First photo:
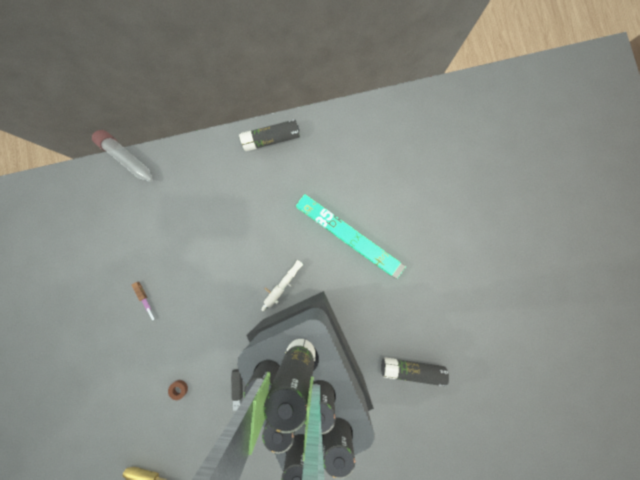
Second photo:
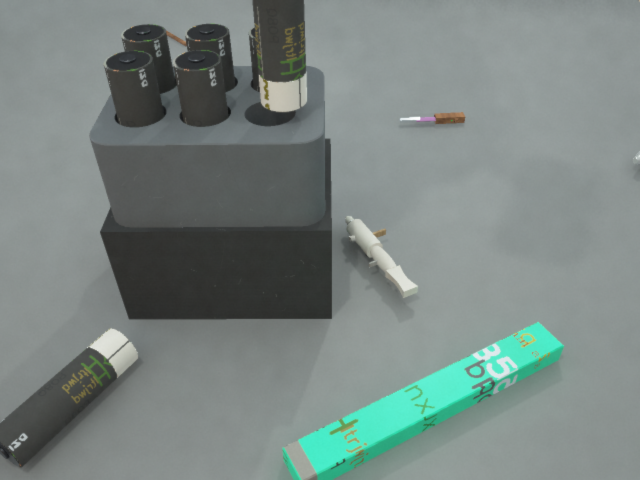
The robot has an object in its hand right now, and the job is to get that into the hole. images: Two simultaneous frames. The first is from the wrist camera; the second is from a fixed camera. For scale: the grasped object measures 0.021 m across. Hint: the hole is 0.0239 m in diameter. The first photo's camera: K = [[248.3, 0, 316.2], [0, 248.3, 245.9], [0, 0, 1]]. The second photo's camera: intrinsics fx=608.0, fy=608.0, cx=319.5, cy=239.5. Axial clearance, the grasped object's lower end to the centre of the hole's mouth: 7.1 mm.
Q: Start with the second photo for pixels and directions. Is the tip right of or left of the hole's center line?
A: right
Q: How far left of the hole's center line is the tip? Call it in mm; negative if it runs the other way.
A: -6.8
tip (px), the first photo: (300, 353)
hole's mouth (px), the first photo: (303, 358)
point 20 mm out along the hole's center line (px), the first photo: (301, 370)
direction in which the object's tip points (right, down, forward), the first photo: [0.04, 0.05, 1.00]
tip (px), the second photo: (284, 100)
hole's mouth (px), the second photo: (270, 113)
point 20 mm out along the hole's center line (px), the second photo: (267, 72)
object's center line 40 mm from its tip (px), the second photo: (279, 13)
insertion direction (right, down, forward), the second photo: [0.01, 0.75, 0.66]
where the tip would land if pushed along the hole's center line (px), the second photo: (284, 114)
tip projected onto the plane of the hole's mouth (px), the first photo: (301, 349)
